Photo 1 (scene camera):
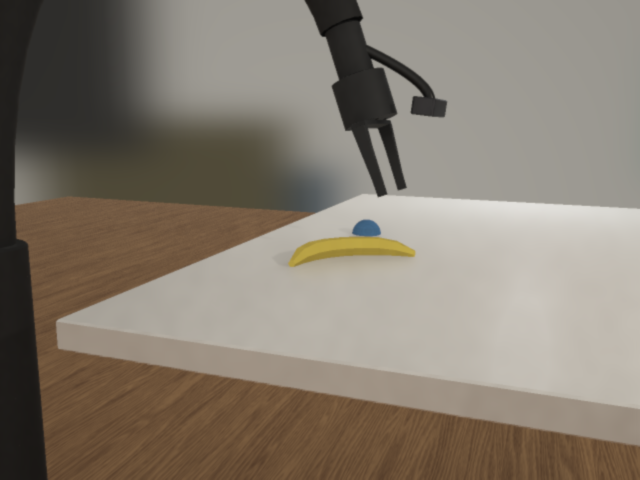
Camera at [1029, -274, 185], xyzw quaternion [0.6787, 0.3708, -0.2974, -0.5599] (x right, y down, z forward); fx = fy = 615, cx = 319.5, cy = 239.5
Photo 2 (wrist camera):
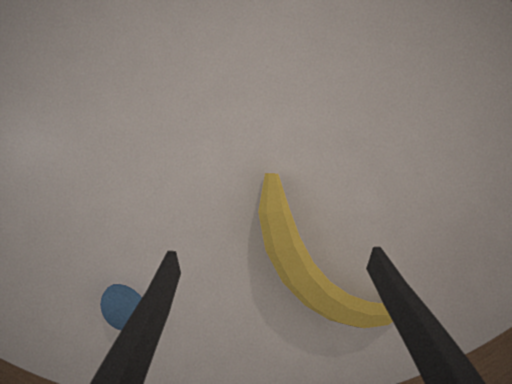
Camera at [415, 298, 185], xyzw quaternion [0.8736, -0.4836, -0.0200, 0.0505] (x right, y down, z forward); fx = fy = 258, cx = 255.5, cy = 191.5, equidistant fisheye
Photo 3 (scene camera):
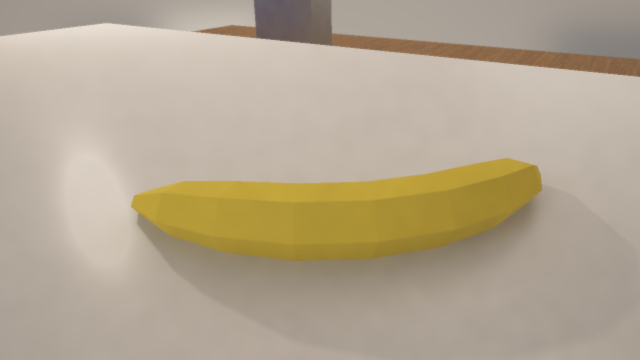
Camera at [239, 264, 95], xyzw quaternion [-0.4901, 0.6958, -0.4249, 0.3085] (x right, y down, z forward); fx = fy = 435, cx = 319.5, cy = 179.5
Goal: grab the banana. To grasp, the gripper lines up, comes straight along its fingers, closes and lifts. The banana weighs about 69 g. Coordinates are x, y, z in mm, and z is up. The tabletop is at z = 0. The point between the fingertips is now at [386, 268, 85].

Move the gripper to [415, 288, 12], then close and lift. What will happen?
It slips out as the fingers close.
